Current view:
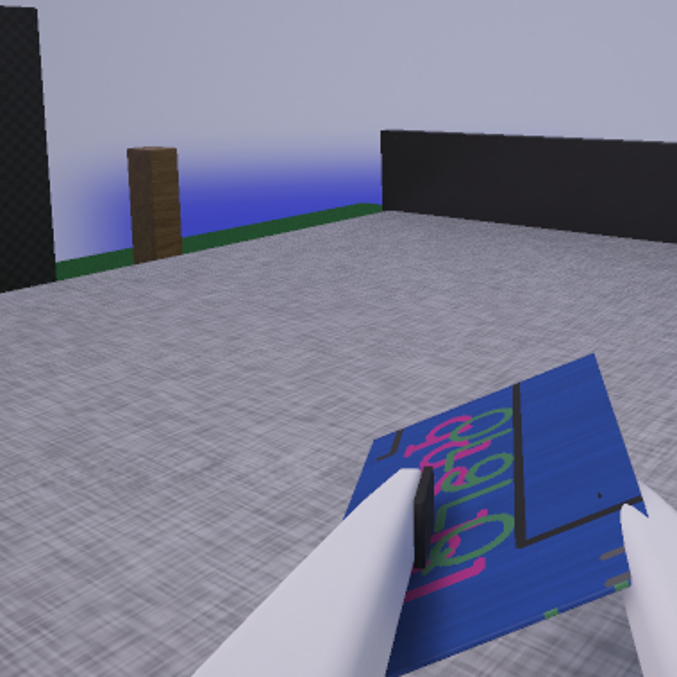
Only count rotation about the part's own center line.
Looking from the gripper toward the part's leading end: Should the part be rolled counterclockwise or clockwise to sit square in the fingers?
Clockwise
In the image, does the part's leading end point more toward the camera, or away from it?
Away
